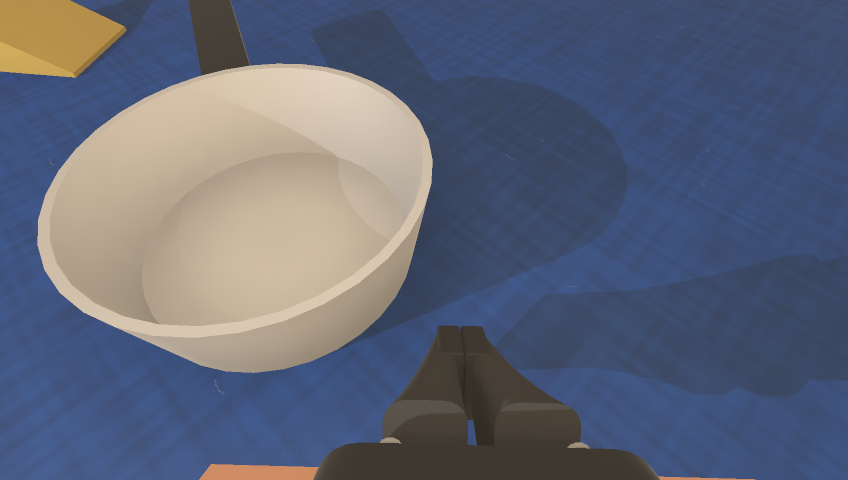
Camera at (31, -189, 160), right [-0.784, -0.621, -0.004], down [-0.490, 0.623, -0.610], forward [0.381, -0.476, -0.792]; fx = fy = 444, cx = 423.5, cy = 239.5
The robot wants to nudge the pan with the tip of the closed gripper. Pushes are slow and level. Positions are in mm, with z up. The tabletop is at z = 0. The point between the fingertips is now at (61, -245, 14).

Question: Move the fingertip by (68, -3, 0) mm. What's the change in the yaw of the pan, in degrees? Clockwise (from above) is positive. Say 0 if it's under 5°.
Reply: 0
